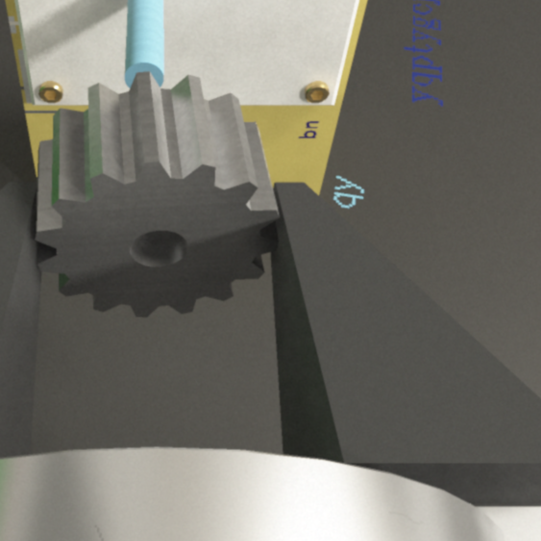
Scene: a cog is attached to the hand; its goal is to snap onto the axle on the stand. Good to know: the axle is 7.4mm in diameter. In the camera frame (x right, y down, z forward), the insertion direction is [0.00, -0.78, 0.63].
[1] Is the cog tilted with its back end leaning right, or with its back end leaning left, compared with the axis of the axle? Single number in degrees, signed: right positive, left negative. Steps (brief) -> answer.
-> Leading end at (150, 161)
10 mm back along its center line: (154, 205)
If it were straight, that would be at (150, 206)
The difference has a component of 4.7 px right
At about 6.36 px/mm, that's 4.7 / 6.36 = 0.7 mm
Its back end leans asin(0.7 / 10) = 4° that way, so its leading end points left
Answer: 4
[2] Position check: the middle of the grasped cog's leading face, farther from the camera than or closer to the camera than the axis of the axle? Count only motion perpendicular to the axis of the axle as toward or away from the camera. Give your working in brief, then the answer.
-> Leading end at (150, 161), axle at (144, 78)
Gap along the axis ≈ 22.3 mm
Pushed straight on, it lands at (151, 75)
Its miss has a component of 3.4 px closer to the camera
Scale that way ≈ 4.33 px/mm
Offset = 3.4 / 4.33 = 0.8 mm
Answer: closer
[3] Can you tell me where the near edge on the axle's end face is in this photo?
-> (144, 62)
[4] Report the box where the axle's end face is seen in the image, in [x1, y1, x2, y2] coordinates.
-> [124, 62, 163, 93]
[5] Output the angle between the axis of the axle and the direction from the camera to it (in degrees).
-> 39 deg
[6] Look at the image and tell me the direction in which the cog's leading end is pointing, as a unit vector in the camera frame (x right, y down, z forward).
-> [-0.07, -0.77, 0.63]
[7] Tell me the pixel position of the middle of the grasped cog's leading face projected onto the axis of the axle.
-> (142, 164)
